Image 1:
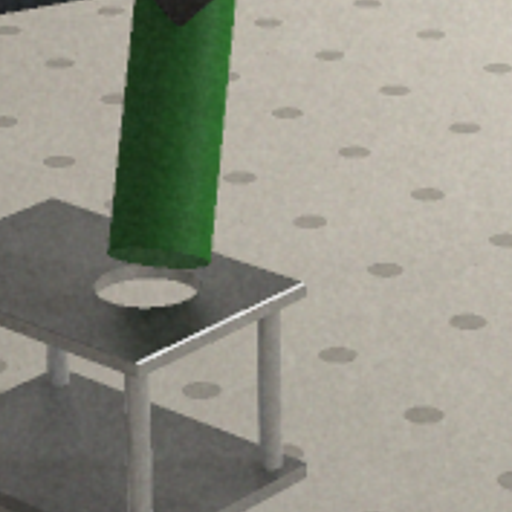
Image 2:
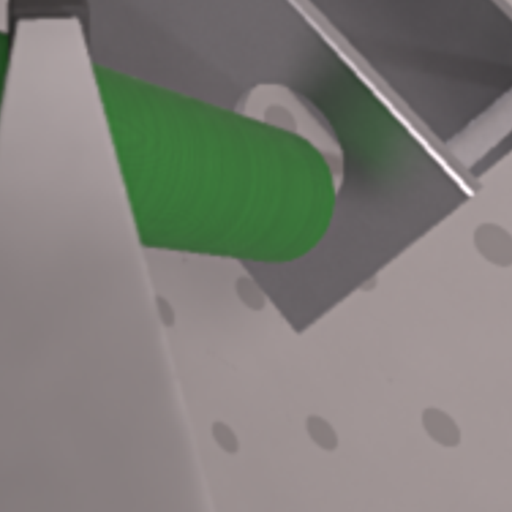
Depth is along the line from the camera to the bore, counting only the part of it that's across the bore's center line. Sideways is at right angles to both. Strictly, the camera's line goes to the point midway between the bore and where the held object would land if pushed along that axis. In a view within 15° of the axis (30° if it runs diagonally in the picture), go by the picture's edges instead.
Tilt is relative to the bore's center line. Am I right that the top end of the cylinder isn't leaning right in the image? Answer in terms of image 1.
No

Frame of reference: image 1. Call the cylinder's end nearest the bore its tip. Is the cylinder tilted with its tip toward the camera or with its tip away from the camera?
It's tilted 33° with its tip toward the camera.

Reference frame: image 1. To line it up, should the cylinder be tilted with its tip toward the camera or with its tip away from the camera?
Tilt it 33° with its tip away from the camera.

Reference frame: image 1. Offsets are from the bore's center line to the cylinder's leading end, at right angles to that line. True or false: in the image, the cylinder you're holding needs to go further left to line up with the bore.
True

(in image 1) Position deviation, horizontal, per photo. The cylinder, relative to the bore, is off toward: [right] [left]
Right

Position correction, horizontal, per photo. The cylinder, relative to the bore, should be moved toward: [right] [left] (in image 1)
Left

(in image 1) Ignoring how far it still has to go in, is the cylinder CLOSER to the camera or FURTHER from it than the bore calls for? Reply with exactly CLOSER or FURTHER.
CLOSER

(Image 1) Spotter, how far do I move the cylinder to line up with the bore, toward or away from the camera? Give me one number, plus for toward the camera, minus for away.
-4.6 mm
